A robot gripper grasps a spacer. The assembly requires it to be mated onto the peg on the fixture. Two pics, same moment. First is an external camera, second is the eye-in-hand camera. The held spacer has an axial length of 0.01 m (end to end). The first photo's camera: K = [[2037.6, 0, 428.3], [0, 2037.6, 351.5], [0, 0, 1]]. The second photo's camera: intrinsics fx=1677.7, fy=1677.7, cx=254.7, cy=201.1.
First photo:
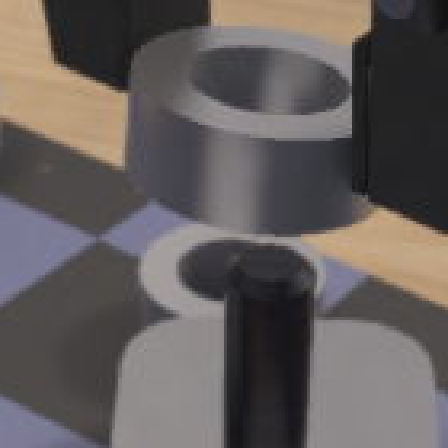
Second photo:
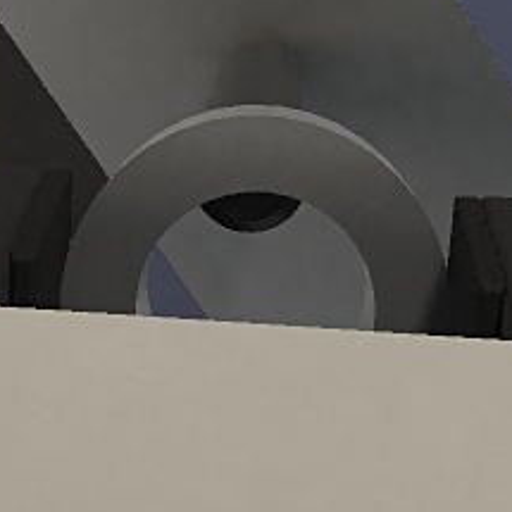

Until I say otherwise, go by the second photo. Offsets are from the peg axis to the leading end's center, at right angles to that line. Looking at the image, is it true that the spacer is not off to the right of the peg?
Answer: No
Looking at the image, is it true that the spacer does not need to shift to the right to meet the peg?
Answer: Yes
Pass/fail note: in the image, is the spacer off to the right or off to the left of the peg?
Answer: Off to the right
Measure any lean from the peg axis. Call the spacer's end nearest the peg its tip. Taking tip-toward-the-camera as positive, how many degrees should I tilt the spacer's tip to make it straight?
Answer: 8 degrees
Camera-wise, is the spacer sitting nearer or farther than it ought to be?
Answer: farther
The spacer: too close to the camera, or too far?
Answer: Too far
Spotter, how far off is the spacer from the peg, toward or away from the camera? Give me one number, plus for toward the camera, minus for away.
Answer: -4 mm
